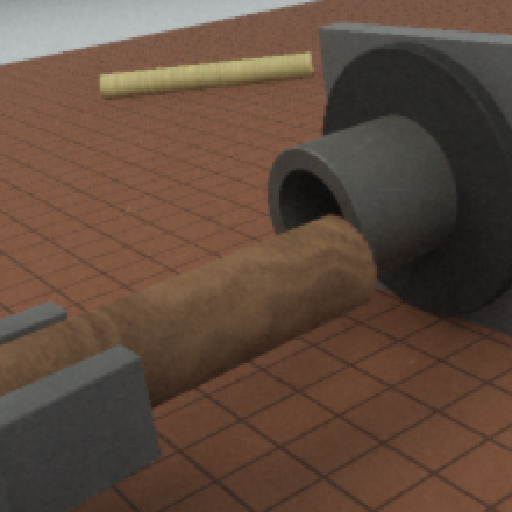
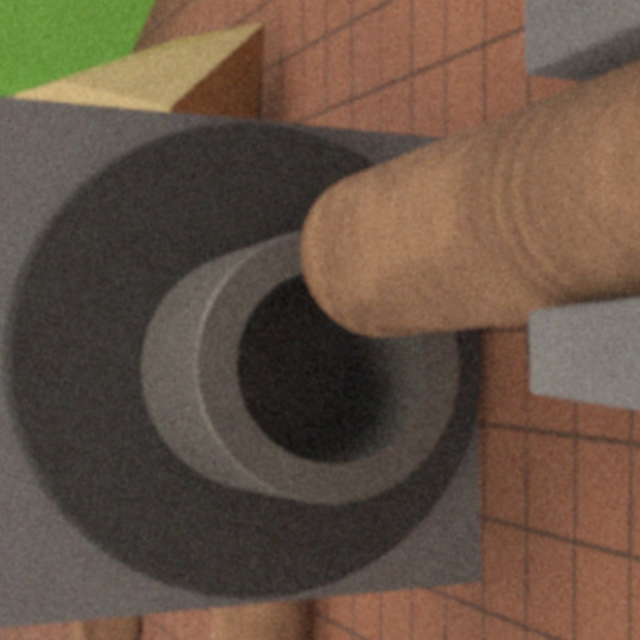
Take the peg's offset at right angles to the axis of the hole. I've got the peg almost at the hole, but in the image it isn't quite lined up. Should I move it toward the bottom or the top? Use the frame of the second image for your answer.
bottom
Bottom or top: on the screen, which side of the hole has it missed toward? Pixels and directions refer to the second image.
top
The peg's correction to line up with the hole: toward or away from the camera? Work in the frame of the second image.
Toward
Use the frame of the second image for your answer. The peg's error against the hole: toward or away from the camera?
Away
